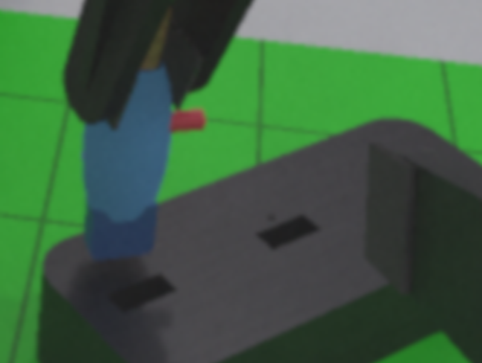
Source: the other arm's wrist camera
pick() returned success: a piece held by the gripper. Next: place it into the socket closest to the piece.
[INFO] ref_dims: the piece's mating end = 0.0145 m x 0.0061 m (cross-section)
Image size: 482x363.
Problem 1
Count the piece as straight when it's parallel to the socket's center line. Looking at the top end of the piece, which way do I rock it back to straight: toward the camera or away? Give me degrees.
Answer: Toward the camera, 5°
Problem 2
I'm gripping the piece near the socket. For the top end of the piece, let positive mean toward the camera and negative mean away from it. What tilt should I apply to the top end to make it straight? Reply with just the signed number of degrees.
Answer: 5
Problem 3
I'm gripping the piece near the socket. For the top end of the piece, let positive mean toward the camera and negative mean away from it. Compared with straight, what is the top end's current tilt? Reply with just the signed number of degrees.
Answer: -5
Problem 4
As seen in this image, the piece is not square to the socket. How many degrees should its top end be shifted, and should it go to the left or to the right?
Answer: 2 degrees, to the right
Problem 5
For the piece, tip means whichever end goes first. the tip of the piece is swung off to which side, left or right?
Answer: right
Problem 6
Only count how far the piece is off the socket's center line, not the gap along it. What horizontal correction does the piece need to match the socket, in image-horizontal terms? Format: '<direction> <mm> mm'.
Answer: right 7 mm
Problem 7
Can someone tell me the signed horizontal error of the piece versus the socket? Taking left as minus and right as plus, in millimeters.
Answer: -7 mm
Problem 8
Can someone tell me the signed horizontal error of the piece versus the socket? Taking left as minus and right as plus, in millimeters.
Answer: -7 mm
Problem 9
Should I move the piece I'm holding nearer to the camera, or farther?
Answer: I should move it nearer.
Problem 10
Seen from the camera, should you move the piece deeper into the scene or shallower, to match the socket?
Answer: Shallower
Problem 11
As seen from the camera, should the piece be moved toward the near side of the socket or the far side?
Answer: near
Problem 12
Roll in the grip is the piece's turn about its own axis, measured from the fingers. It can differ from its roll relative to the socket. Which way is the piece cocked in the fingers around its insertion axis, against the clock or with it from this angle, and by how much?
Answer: With the clock, 20°
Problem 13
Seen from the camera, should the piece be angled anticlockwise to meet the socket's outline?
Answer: Yes
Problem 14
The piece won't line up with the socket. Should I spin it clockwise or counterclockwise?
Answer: Spin it 20° counterclockwise.
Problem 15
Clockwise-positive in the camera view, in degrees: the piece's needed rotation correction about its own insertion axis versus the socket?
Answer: -20°
